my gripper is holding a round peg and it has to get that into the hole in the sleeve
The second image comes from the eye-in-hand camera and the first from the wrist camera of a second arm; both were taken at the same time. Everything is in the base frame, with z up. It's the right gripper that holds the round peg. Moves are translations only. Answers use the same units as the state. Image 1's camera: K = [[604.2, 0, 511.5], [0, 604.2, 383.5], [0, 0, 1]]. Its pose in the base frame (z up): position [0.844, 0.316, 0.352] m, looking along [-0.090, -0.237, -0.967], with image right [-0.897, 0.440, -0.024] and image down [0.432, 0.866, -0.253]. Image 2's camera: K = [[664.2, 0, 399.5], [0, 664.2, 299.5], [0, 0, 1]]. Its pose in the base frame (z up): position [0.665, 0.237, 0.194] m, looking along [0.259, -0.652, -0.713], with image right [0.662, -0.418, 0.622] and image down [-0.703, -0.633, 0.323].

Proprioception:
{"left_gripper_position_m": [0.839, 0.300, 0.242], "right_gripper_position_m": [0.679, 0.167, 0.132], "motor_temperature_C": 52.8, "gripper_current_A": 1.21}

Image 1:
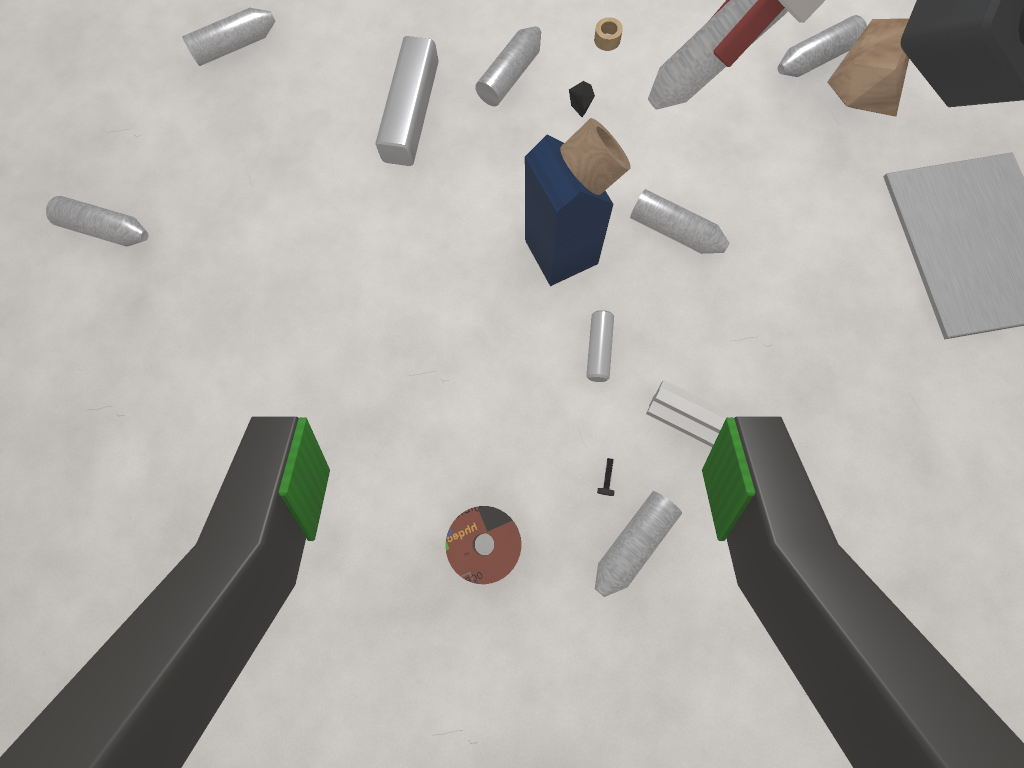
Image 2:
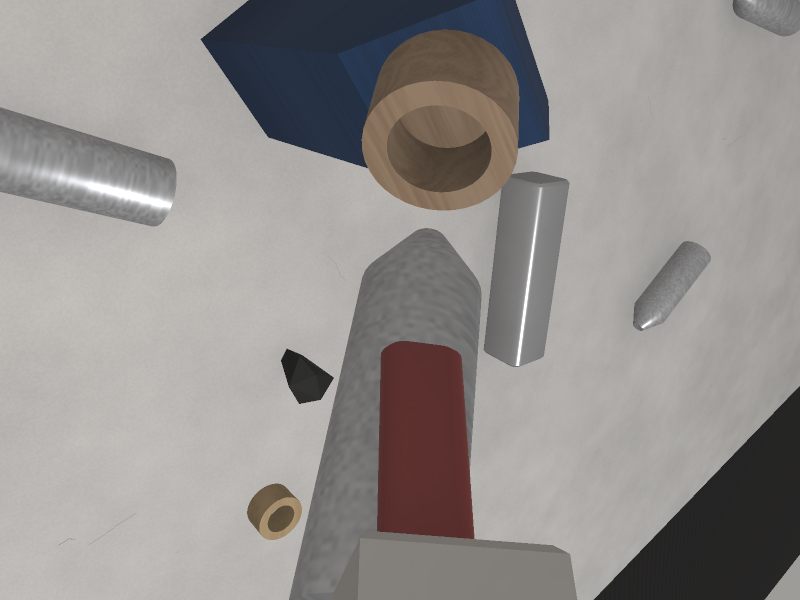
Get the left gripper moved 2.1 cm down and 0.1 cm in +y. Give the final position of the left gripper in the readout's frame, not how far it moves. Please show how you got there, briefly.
Now at [0.839, 0.300, 0.242]
Move by [0.000, 0.001, -0.021]
x: 0.839 + 0.000 = 0.839
y: 0.300 + 0.001 = 0.301
z: 0.242 - 0.021 = 0.221
=> [0.839, 0.301, 0.221]
